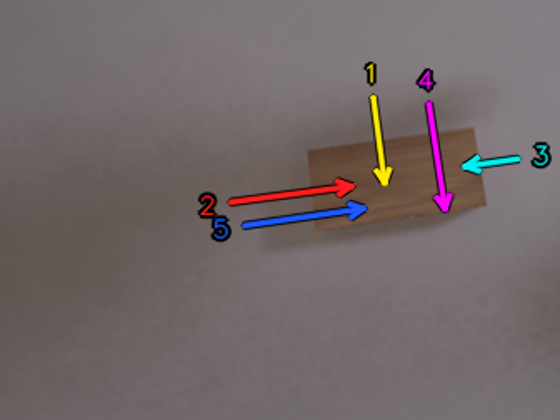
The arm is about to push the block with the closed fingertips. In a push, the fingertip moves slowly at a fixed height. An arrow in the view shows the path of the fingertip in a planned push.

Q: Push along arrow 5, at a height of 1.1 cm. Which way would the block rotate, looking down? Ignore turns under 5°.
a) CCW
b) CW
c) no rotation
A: a

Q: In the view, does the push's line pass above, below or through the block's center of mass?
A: Below it

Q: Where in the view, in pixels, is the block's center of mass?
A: (396, 179)
